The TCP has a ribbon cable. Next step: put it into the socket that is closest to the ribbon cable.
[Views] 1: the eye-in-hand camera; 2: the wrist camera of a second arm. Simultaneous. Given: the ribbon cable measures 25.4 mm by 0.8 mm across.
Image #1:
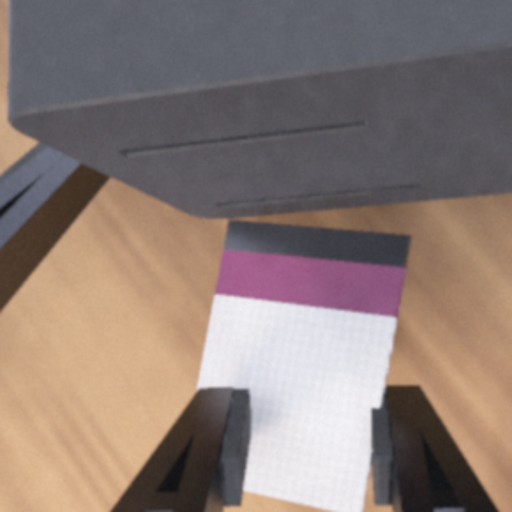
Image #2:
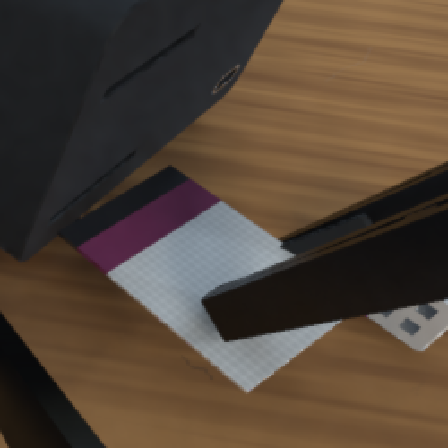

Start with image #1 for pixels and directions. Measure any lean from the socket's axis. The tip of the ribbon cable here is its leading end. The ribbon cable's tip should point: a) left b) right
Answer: a
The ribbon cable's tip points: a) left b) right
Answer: b
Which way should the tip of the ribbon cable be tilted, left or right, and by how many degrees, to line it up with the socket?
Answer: Left, 11 degrees
